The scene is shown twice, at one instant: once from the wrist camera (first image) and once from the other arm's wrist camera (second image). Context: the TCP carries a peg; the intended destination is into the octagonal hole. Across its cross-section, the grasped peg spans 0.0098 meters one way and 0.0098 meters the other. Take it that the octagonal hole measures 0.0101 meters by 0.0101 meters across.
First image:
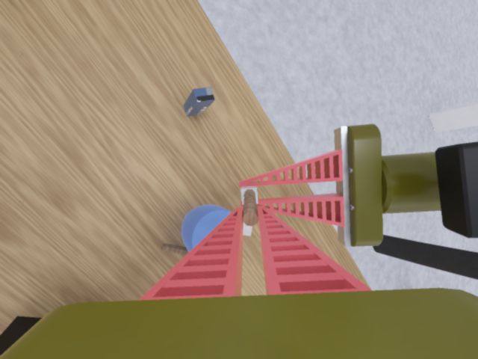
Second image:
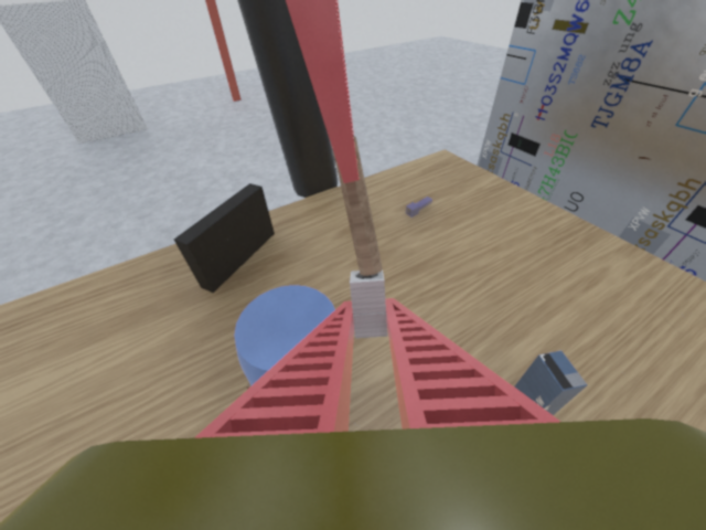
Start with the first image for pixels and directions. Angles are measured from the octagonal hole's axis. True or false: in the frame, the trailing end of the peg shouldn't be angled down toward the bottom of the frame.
True
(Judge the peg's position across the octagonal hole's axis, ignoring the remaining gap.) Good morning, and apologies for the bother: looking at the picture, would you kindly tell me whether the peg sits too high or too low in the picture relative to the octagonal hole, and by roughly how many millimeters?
Too high, by 2.2 mm
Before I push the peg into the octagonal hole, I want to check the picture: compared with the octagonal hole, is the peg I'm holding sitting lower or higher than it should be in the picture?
higher
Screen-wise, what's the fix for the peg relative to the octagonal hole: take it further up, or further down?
Take it further down on the screen.
